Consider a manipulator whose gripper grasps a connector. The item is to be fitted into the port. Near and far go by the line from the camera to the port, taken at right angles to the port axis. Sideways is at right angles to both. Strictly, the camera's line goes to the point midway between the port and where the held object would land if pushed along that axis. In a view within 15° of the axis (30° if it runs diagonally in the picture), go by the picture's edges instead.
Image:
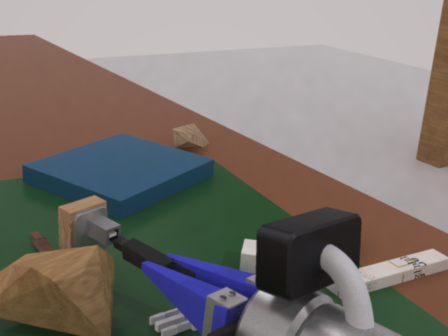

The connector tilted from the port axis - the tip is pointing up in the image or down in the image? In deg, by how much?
0°
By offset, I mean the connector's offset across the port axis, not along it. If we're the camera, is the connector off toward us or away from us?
away from us
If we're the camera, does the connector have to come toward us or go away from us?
toward us
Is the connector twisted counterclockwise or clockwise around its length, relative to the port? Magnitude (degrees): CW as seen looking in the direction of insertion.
Unclear from this view: somewhere between 1° counterclockwise and 31° counterclockwise. I'd look again from closer, or from another side.
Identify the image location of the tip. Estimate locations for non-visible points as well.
(117, 241)
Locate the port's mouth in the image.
(113, 235)
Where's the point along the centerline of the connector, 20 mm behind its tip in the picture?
(135, 252)
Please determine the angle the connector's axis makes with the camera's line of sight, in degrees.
47
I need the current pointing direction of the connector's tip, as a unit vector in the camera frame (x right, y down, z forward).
[-0.72, -0.26, 0.64]
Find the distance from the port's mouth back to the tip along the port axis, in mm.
0.1
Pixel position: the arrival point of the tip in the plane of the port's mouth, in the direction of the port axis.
(117, 241)
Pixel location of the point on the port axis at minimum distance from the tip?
(113, 235)
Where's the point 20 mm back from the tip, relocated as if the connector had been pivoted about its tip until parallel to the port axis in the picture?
(135, 252)
